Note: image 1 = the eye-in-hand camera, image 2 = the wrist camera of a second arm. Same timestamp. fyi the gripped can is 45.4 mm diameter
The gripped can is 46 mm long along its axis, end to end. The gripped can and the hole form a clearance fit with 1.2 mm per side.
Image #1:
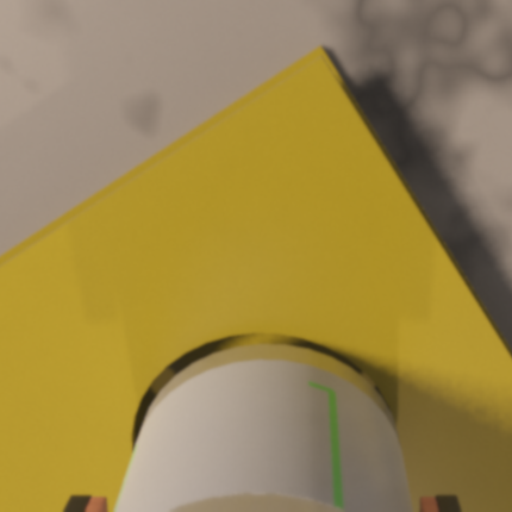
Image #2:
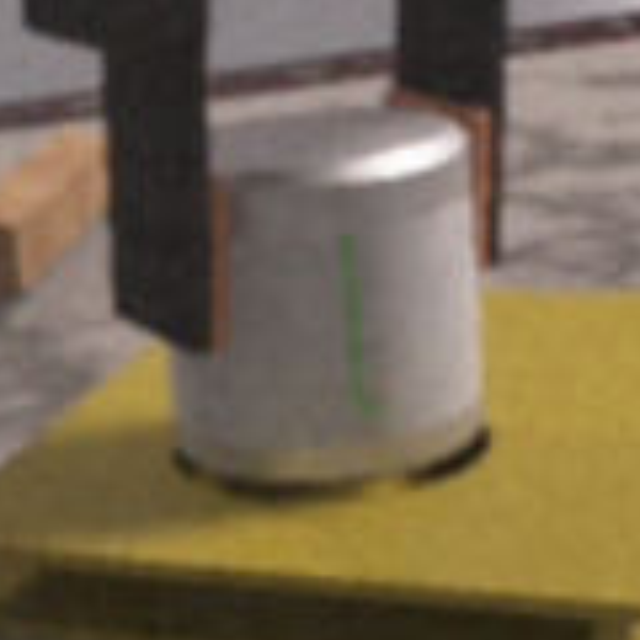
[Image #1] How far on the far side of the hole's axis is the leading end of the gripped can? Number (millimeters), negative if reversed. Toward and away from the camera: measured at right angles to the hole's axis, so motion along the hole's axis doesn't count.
-1.3
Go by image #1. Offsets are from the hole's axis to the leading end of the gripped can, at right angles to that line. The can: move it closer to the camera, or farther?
Farther
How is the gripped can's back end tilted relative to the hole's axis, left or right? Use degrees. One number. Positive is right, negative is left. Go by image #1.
0
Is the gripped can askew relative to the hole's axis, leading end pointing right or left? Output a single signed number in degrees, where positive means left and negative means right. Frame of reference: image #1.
0
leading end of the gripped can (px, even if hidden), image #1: (270, 449)
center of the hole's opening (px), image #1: (264, 449)
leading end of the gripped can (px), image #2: (326, 435)
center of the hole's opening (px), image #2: (328, 442)
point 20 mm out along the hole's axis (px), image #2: (319, 315)
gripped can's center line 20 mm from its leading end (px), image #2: (316, 308)
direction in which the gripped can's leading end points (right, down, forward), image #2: [0.13, 0.95, 0.28]
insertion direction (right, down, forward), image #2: [0.12, 0.95, 0.27]
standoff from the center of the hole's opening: 1.7 mm
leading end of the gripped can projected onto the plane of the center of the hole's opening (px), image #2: (327, 446)
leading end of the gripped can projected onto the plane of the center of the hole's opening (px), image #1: (271, 443)
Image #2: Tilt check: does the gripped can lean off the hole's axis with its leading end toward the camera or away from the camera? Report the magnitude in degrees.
0 degrees
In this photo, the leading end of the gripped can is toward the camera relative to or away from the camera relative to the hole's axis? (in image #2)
toward
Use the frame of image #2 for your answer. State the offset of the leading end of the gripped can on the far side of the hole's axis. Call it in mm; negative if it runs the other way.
-1.7
